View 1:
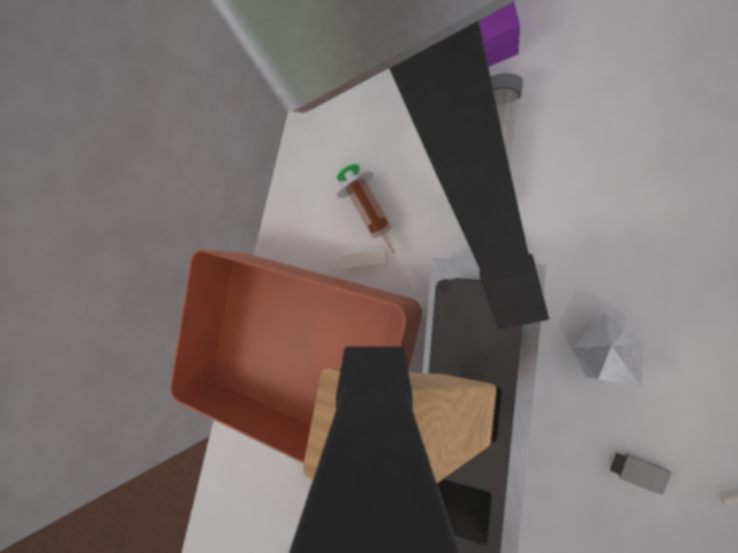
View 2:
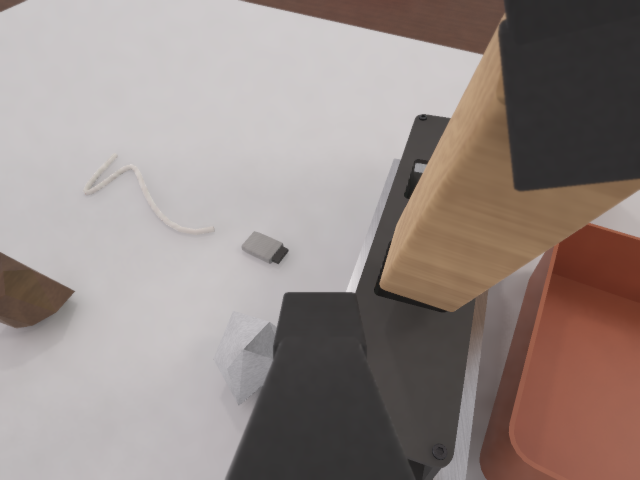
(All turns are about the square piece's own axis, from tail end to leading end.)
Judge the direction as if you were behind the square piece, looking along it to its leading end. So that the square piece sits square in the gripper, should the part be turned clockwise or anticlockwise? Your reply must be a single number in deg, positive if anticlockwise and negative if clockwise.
-5
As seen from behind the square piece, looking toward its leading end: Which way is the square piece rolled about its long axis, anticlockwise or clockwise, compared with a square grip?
anticlockwise
